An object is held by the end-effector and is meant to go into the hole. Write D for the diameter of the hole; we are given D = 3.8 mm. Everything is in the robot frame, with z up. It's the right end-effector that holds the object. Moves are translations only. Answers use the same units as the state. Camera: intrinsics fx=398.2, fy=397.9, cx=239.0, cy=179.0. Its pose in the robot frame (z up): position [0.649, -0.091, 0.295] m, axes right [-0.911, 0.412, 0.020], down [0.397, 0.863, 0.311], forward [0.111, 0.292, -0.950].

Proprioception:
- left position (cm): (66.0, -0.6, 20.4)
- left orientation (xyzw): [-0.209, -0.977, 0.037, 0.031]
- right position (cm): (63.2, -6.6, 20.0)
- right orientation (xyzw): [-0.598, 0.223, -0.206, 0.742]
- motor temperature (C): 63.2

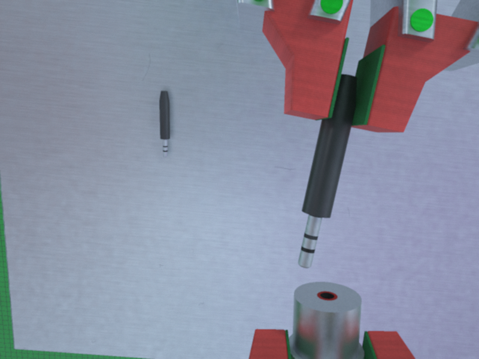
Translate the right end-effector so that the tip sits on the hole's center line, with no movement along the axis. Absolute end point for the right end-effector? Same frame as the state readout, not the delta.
(62.6, -6.3, 19.7)
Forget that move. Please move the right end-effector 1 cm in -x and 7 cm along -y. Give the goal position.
(62.2, -13.6, 20.0)
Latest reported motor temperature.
63.2 C
